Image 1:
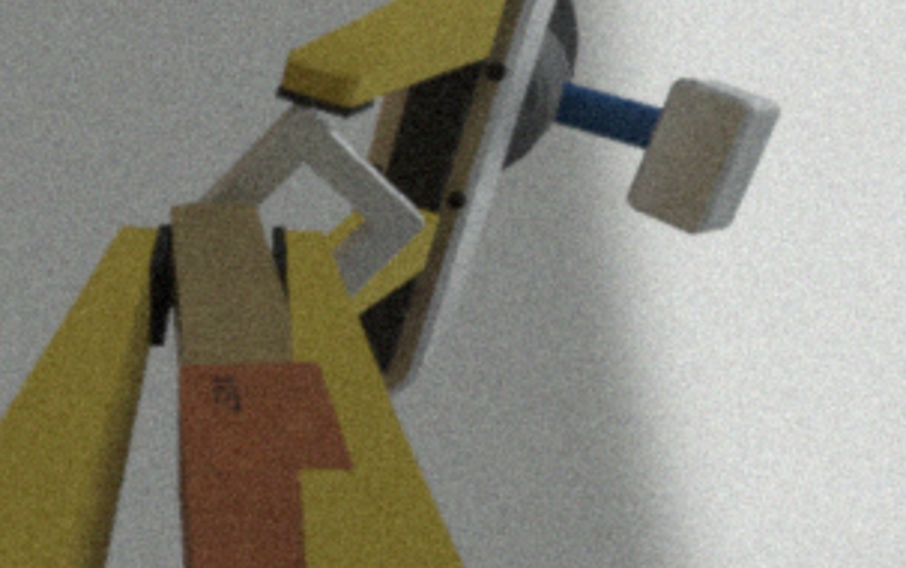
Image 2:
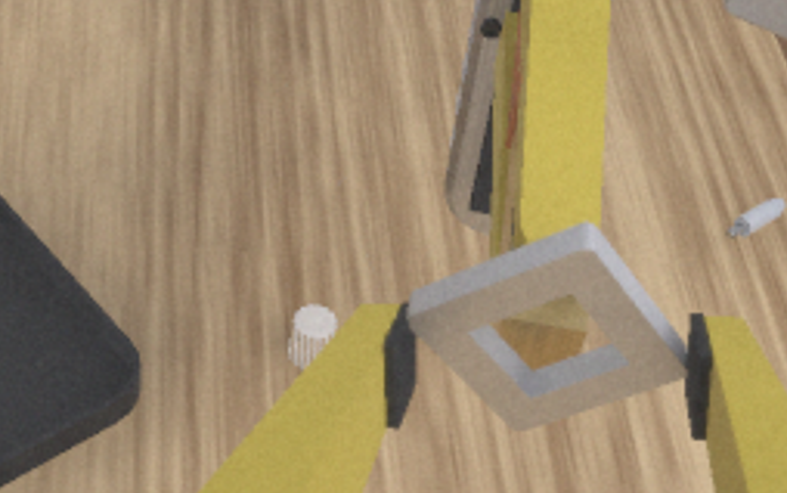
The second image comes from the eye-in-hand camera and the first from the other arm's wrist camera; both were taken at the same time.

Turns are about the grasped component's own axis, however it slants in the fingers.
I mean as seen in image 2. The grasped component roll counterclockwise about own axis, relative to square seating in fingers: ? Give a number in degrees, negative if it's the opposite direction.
31

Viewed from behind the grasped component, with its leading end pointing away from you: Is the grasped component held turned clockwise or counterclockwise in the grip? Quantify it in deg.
31° counterclockwise

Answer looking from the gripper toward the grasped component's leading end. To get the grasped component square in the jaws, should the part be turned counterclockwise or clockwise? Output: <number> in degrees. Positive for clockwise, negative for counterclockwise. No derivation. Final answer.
31

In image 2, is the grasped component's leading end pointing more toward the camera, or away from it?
away

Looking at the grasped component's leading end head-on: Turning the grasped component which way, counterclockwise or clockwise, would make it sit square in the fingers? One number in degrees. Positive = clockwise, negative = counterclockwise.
-31
